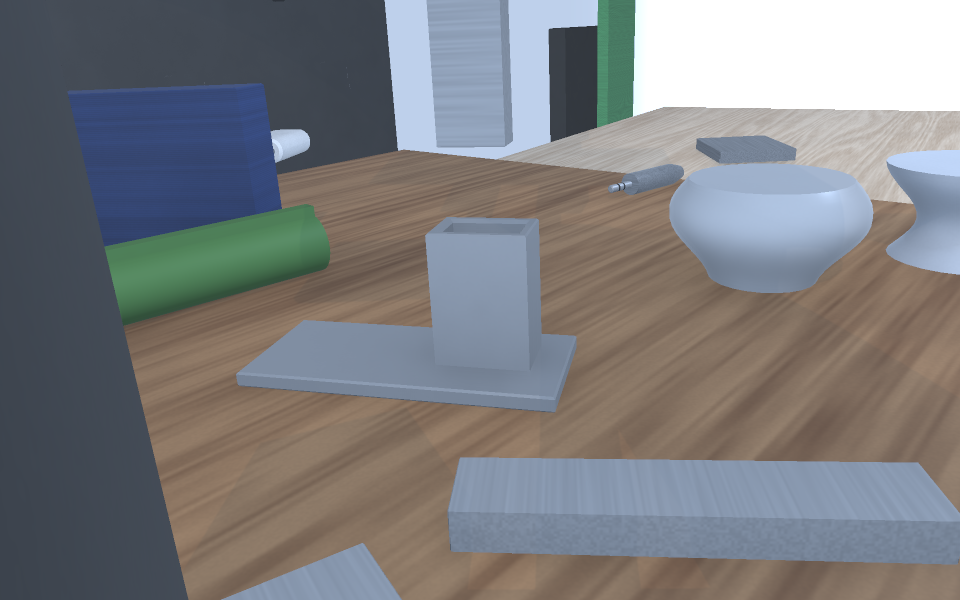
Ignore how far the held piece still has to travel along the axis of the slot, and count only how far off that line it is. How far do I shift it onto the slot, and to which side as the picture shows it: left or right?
1 mm to the right
